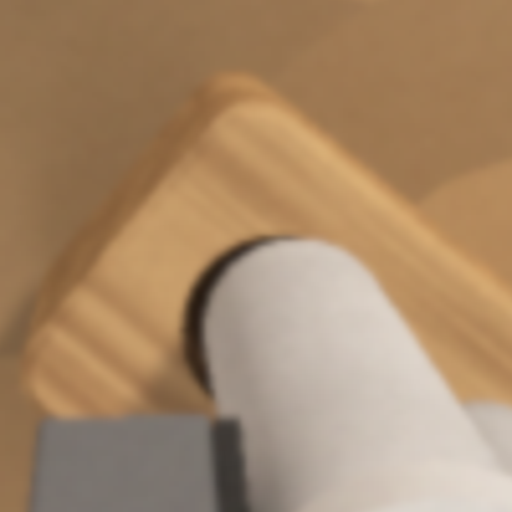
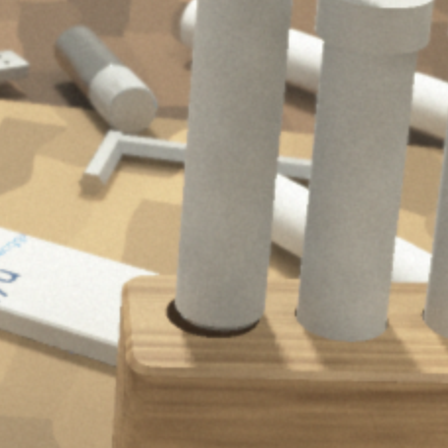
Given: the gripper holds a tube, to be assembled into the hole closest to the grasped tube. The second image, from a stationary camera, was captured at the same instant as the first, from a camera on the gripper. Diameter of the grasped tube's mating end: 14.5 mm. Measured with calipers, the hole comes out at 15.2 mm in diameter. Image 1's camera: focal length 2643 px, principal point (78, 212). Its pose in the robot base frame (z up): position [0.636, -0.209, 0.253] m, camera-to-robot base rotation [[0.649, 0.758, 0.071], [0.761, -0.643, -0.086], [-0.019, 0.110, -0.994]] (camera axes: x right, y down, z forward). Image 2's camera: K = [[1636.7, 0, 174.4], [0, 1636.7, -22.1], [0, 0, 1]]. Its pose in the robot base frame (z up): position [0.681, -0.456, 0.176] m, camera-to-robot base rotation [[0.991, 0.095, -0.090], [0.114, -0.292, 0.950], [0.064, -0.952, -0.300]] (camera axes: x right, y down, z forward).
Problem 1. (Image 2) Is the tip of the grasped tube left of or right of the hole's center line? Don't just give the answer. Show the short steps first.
Tip at (219, 310), hole at (212, 314)
Gap along the axis ≈ 0.1 mm
Pushed straight in, it lands at (219, 310)
Its miss has a component of 6.4 px right
Scale that way ≈ 6.21 px/mm
Offset = 6.4 / 6.21 = 1.0 mm
Answer: right
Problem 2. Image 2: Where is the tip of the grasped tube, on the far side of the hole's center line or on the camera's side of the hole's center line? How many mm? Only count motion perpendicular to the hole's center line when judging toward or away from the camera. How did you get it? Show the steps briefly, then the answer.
Tip at (219, 310), hole at (212, 314)
Gap along the axis ≈ 0.1 mm
Pushed straight in, it lands at (219, 310)
Its miss has a component of 3.7 px away from the camera
Scale that way ≈ 3.06 px/mm
Offset = 3.7 / 3.06 = 1.2 mm
Answer: 1.2 mm to the far side
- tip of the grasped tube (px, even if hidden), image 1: (296, 329)
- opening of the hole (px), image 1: (276, 329)
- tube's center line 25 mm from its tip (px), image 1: (319, 384)
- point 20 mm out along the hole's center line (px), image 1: (291, 373)
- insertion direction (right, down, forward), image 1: [0.02, -0.11, 0.99]
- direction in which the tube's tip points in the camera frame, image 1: [0.02, -0.11, 0.99]
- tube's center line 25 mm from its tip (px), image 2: (230, 168)
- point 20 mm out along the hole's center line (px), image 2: (221, 200)
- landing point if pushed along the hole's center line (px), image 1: (296, 328)
